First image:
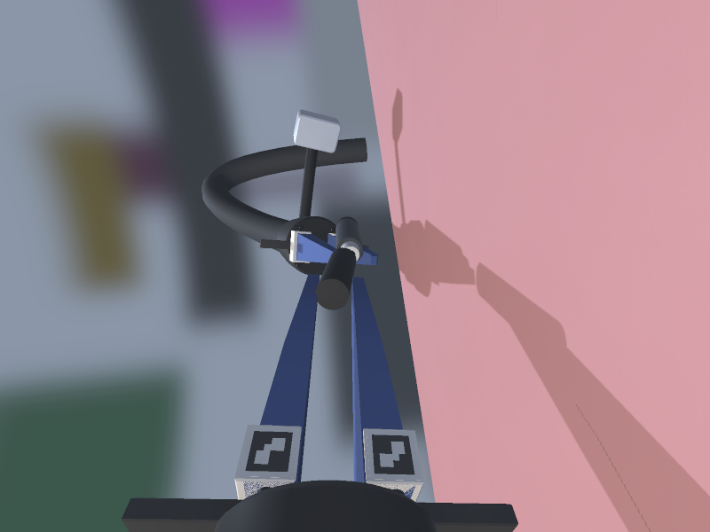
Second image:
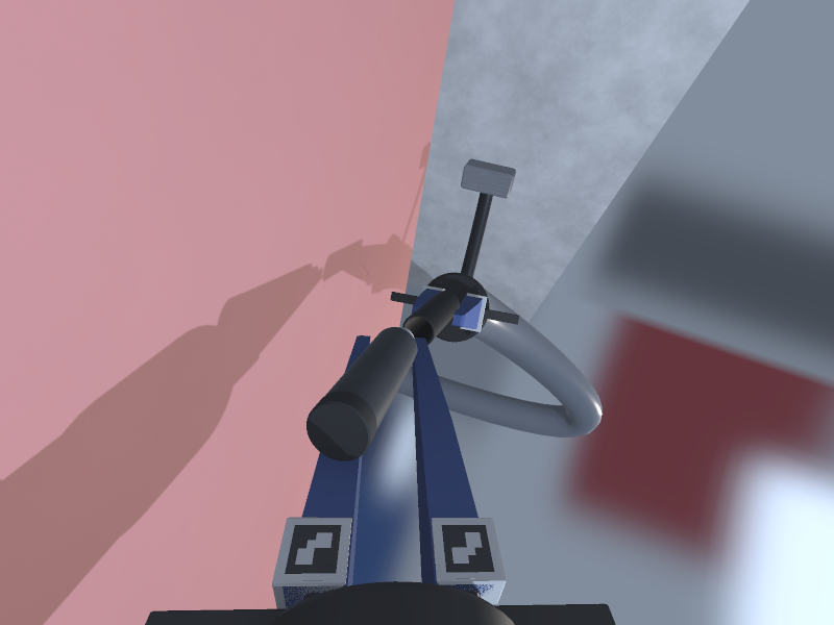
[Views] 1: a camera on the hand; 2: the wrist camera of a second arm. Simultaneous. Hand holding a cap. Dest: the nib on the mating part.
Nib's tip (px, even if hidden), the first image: (350, 258)
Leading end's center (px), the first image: (343, 260)
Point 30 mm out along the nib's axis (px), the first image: (352, 273)
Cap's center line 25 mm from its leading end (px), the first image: (339, 272)
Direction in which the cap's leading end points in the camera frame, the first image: [0.07, -0.33, 0.94]
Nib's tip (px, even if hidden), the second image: (404, 334)
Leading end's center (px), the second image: (418, 331)
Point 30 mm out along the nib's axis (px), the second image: (417, 317)
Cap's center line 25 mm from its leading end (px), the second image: (431, 318)
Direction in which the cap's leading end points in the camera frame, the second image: [-0.32, 0.26, -0.91]
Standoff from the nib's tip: 6.8 mm
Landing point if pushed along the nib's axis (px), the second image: (415, 335)
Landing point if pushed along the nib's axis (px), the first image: (343, 256)
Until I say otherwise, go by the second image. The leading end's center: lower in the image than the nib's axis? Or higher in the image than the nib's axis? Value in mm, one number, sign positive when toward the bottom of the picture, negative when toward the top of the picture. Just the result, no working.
0.2
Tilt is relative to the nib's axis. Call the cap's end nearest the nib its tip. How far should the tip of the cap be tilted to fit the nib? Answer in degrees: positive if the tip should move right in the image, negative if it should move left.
+7°
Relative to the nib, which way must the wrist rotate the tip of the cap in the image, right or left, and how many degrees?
Right, 7 degrees
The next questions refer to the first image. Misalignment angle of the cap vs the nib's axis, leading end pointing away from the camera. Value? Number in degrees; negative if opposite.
1
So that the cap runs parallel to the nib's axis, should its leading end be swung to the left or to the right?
Left
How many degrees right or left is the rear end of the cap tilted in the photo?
7° left.
